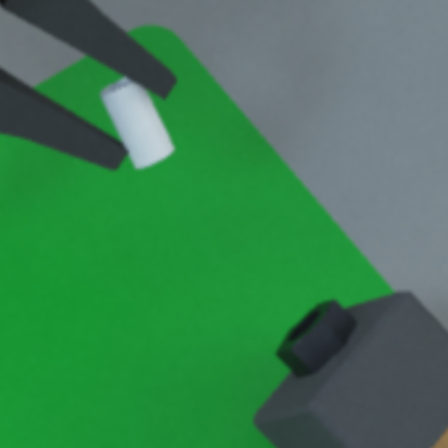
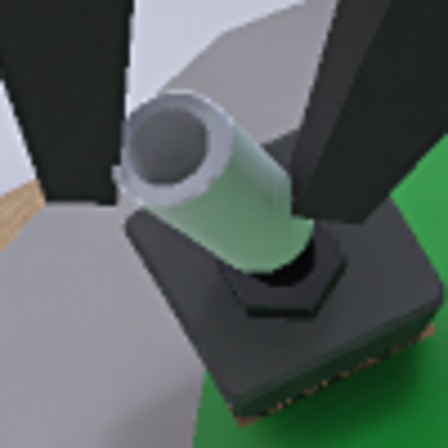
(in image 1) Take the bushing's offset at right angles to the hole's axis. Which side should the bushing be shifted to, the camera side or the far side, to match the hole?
The camera side, 11 mm.

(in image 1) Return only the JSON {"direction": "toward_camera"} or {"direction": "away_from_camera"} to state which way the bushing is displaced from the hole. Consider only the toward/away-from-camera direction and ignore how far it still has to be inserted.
{"direction": "away_from_camera"}

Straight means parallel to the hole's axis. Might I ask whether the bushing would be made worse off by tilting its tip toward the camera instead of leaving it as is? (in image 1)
No

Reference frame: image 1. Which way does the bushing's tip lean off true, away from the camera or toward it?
Away

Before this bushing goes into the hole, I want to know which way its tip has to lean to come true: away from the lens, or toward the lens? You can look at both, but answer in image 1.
Toward the lens

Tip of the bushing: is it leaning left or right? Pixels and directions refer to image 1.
Left.
